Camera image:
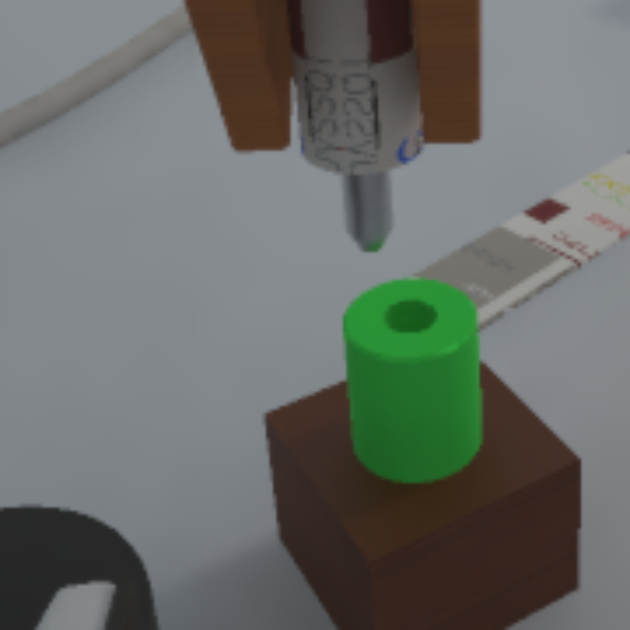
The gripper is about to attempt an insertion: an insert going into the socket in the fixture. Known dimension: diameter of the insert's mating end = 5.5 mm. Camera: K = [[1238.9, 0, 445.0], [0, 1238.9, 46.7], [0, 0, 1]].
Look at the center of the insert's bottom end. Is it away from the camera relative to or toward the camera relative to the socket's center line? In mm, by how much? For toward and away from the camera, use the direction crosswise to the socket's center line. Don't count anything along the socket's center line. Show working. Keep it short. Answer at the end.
Leading end at x=371, y=246, socket at x=410, y=315
Gap along the axis ≈ 10.5 mm
Pushed straight in, it lands at x=376, y=321
Its miss has a component of 2.7 px toward the camera
Scale that way ≈ 5.15 px/mm
Offset = 2.7 / 5.15 = 0.5 mm
Answer: Toward, 0.5 mm
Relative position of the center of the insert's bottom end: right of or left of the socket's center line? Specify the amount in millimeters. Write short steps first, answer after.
Leading end at x=371, y=246, socket at x=410, y=315
Gap along the axis ≈ 10.5 mm
Pushed straight in, it lands at x=376, y=321
Its miss has a component of 33.6 px left
Scale that way ≈ 8.46 px/mm
Offset = 33.6 / 8.46 = 4.0 mm
Answer: Left, 4.0 mm
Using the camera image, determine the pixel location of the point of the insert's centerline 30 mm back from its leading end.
x=353, y=3
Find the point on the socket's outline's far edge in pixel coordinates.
x=408, y=300
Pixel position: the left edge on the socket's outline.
x=383, y=318
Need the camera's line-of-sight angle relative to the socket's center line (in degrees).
53°
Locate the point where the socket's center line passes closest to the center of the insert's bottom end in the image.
x=405, y=240
